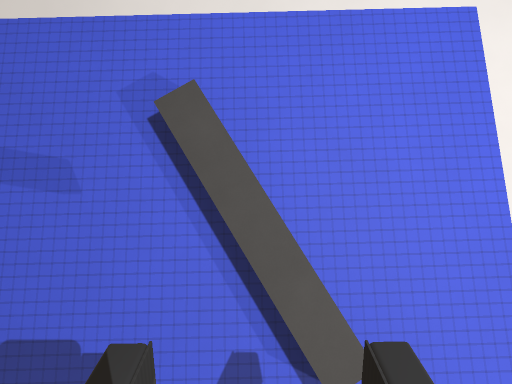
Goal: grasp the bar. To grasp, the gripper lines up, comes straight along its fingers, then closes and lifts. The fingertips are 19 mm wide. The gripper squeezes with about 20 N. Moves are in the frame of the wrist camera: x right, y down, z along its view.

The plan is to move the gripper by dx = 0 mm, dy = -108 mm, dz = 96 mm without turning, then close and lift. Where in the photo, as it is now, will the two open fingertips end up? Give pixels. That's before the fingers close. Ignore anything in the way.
[202, 98] and [310, 97]

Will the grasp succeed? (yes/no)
no

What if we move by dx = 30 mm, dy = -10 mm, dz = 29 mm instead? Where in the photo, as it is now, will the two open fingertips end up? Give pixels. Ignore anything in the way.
[254, 303] and [417, 302]
